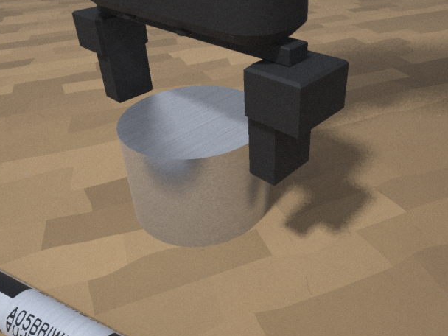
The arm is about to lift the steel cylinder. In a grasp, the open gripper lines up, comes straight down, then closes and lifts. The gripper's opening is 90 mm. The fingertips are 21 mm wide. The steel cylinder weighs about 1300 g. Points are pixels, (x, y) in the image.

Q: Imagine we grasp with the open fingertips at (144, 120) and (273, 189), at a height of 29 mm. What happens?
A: It's held firmly, and lifts cleanly.
